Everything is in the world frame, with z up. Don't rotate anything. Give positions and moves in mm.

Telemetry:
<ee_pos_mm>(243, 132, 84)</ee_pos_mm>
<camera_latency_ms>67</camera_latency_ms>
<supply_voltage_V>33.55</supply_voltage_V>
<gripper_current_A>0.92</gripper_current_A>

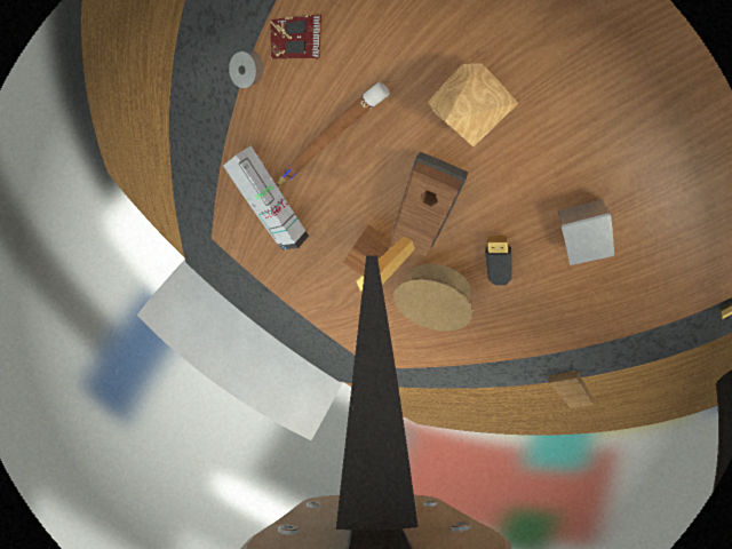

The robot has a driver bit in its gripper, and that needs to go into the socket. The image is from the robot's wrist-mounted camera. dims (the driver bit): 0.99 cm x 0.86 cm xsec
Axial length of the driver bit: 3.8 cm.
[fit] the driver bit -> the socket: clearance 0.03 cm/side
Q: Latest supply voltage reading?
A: 33.55 V
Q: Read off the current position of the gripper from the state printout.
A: (243, 132, 84)
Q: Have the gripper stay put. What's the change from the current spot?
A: (0, 0, 0)
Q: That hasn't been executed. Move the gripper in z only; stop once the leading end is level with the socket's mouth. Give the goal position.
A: (243, 132, 52)
